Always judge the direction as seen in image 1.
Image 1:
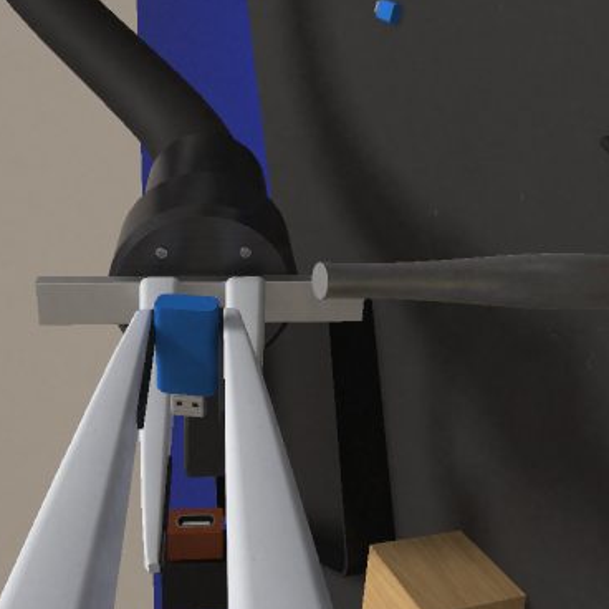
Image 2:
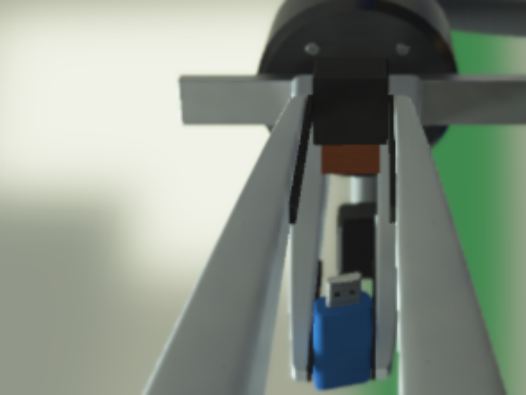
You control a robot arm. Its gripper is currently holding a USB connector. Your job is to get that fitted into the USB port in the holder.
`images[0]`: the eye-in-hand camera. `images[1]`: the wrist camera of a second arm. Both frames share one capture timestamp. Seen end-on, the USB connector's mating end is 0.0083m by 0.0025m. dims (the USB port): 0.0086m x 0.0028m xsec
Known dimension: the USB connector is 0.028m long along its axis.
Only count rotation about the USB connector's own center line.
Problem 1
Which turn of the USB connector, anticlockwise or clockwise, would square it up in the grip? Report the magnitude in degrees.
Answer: 12 deg anticlockwise
